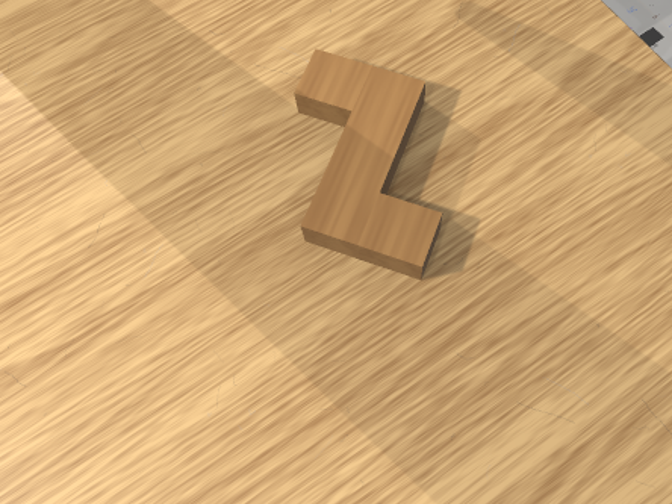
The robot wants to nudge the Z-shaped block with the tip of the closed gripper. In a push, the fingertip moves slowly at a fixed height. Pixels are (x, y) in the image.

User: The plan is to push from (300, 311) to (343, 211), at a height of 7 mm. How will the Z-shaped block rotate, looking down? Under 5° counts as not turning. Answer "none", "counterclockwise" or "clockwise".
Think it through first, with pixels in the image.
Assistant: In the image, it goes mostly up.
The center of mass is at (366, 160).
The push's line passes through the center of mass.
Pushing up, through the center of mass, slides it with almost no turn.
Answer: none
